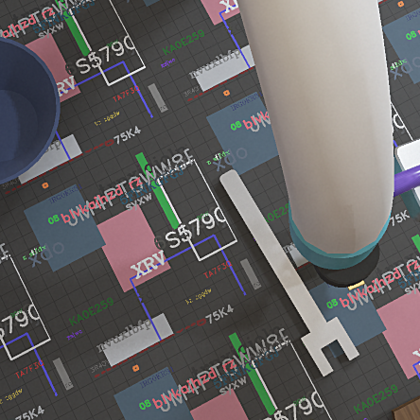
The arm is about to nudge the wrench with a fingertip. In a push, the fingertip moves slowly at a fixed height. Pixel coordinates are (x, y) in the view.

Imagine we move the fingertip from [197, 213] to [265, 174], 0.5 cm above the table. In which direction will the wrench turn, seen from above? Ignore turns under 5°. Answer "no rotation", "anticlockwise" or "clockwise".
clockwise
